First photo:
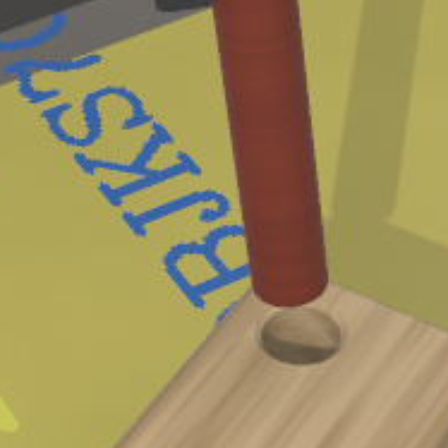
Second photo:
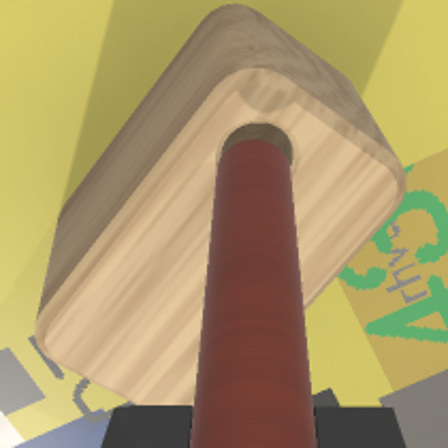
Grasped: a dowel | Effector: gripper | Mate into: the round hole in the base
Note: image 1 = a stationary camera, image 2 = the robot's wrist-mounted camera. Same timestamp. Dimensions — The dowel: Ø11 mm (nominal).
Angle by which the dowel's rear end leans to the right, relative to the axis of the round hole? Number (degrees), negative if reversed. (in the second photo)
-5

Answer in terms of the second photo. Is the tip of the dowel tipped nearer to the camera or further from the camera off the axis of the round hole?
further

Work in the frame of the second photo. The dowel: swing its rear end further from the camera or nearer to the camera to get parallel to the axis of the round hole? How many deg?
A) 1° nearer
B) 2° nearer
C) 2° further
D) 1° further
C

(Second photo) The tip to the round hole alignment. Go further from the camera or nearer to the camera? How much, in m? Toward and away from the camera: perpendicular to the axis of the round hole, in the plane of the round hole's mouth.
0.002 m further

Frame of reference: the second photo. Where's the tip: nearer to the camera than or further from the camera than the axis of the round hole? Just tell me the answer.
nearer
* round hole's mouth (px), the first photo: [301, 331]
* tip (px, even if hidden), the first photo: [290, 285]
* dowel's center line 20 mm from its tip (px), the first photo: [277, 182]
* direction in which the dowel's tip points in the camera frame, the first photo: [0.14, 0.76, 0.64]
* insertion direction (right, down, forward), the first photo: [0.03, 0.76, 0.65]
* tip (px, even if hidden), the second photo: [253, 170]
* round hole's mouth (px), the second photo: [257, 158]
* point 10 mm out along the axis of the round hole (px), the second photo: [265, 186]
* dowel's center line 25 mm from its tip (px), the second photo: [253, 254]
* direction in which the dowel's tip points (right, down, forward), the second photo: [0.00, -0.41, 0.91]
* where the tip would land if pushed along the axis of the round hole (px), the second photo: [248, 149]
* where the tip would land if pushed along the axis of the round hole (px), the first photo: [289, 323]
